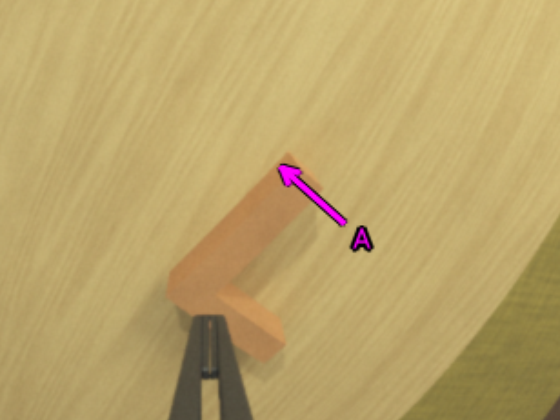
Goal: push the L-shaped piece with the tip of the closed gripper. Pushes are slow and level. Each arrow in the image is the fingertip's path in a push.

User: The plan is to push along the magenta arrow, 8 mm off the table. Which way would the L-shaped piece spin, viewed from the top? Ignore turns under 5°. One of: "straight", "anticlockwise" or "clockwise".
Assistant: anticlockwise
